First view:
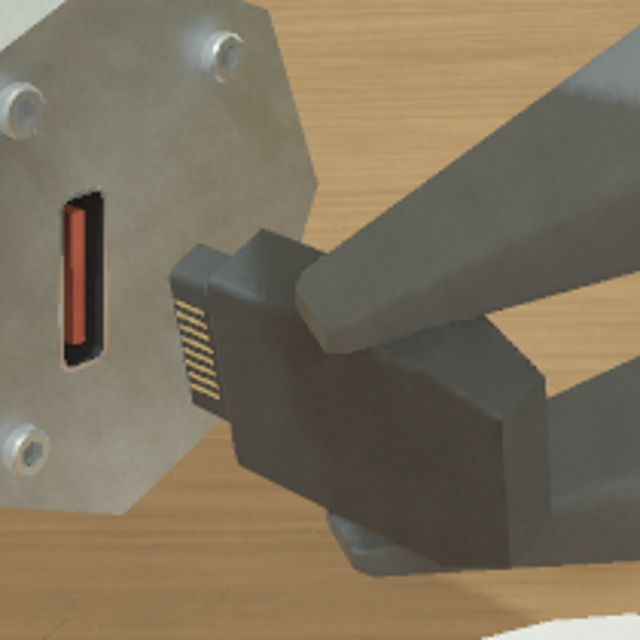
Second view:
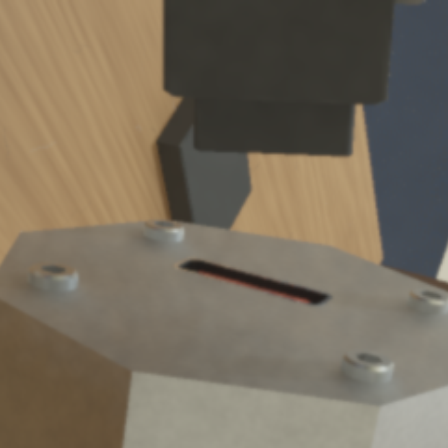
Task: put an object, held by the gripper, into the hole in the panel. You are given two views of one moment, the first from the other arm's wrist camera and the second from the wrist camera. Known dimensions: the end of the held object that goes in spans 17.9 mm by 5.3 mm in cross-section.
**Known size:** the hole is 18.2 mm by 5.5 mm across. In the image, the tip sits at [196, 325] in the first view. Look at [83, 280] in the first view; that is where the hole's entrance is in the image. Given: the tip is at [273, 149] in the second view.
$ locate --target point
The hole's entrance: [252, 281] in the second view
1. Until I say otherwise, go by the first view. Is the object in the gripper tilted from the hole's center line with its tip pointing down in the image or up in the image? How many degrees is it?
2 degrees up
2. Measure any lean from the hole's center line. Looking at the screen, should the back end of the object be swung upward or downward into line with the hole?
upward
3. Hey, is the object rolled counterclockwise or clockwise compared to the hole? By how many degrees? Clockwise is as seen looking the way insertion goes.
20 degrees counterclockwise
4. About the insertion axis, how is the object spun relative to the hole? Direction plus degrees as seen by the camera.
CCW 20°
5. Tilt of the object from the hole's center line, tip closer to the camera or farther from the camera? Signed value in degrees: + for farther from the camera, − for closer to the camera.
-8
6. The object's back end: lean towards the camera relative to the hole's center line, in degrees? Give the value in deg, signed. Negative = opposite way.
-8
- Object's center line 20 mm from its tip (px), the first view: [372, 404]
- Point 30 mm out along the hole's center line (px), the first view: [310, 369]
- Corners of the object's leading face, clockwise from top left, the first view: [165, 270], [200, 238], [225, 376], [192, 408]
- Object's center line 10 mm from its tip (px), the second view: [276, 57]
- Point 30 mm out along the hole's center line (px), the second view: [296, 18]
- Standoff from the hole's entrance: 15.8 mm
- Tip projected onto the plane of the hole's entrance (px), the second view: [251, 281]
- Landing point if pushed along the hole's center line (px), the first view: [84, 281]
